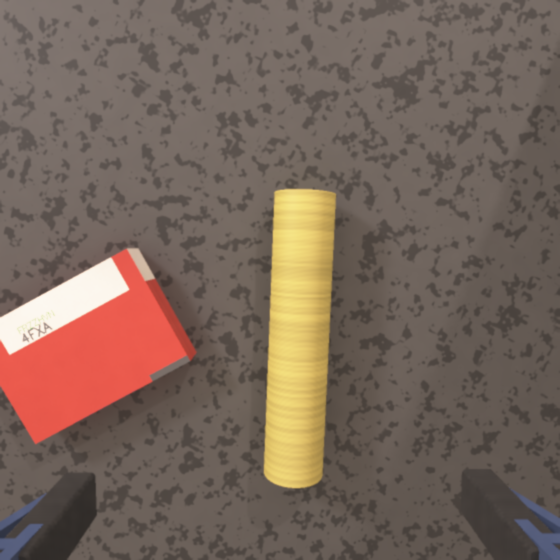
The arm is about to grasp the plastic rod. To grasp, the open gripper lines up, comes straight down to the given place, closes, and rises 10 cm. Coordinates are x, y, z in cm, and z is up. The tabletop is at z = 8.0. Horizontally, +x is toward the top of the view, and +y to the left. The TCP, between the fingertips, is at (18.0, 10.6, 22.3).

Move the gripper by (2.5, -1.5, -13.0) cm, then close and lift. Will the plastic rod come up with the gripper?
Yes.

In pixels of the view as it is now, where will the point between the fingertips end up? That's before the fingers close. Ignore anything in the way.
(305, 319)
